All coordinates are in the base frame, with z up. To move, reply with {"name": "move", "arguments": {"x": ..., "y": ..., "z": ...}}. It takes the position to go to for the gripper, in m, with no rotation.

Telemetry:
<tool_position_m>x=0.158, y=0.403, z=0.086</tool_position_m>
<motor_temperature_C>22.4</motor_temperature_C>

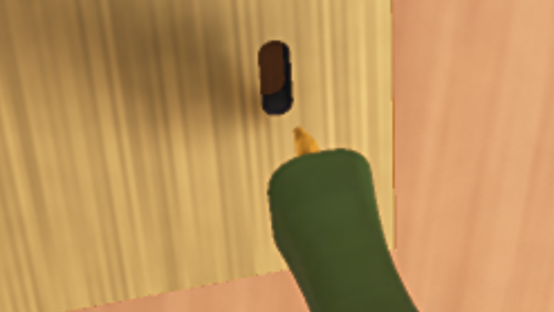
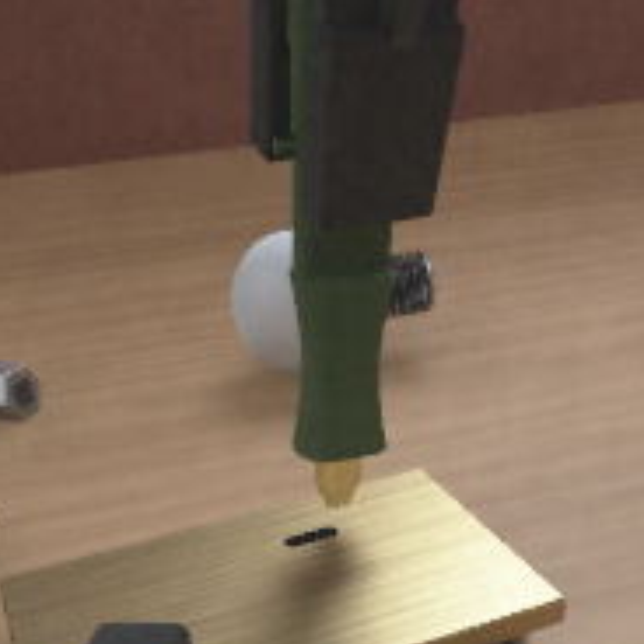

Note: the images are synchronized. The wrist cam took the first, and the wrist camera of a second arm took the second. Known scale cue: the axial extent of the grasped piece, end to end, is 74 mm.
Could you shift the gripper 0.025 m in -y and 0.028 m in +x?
{"name": "move", "arguments": {"x": 0.186, "y": 0.378, "z": 0.086}}
